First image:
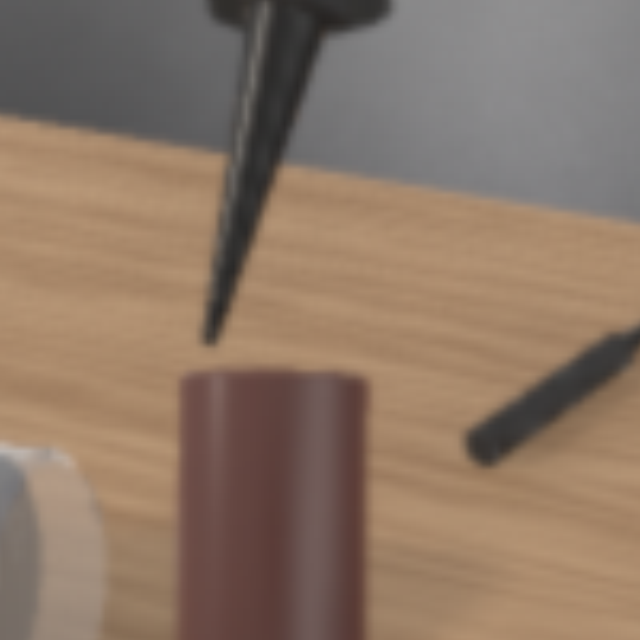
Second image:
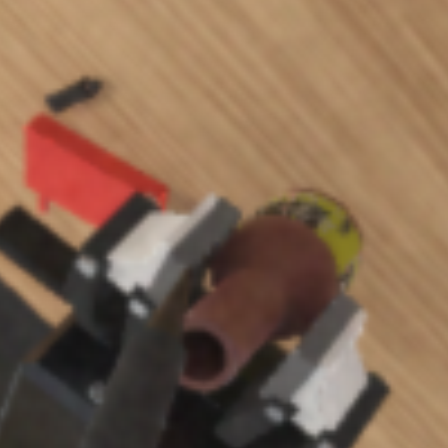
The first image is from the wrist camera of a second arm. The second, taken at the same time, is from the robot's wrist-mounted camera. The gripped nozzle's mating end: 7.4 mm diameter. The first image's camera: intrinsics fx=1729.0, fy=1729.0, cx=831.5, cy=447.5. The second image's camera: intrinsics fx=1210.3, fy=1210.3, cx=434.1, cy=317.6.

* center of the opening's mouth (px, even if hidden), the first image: (275, 376)
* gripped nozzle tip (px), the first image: (208, 345)
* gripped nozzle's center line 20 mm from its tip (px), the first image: (258, 140)
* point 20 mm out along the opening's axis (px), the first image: (278, 143)
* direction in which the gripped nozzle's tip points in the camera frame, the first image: [-0.22, 0.97, -0.04]
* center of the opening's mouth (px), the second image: (199, 355)
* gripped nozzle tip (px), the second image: (189, 268)
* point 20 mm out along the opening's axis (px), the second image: (161, 394)
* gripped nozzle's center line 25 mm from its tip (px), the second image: (164, 331)
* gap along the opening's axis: 4.4 mm
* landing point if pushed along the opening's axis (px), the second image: (197, 262)
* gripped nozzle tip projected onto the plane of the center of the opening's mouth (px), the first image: (208, 392)

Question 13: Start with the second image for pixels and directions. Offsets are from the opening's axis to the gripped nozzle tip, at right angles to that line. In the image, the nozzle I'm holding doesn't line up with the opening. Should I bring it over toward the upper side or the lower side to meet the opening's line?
lower

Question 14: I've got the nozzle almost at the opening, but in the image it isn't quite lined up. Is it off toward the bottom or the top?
top

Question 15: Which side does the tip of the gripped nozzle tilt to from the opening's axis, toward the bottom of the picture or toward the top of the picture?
up

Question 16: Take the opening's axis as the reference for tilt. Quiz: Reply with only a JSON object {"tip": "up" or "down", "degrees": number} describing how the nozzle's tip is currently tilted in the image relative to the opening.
{"tip": "up", "degrees": 8}

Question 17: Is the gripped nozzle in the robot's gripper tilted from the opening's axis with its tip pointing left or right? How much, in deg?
10 deg left

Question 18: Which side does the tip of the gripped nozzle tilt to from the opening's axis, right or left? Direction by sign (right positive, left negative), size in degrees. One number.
-10
